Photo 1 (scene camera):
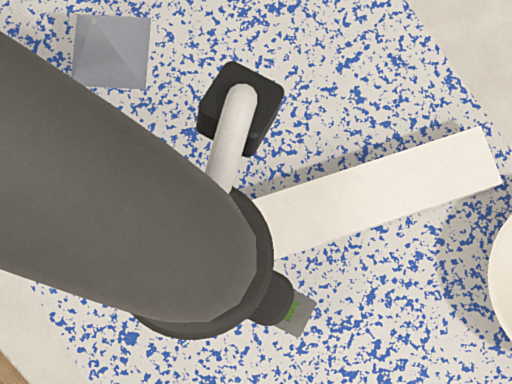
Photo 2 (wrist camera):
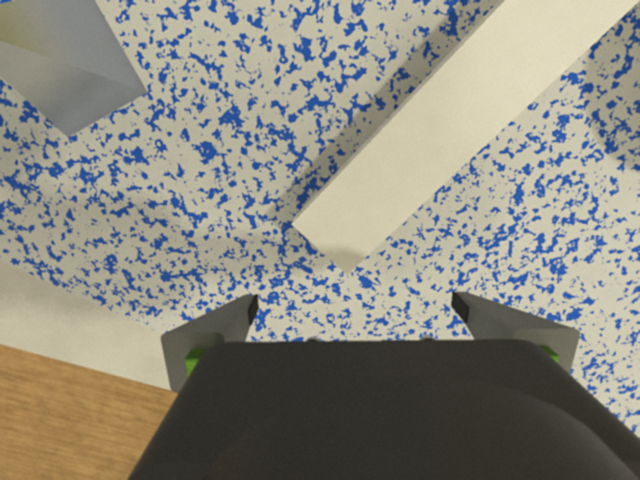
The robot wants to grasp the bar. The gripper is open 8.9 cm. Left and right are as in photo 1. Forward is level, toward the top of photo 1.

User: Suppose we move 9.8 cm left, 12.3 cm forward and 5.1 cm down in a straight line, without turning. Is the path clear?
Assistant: Yes.
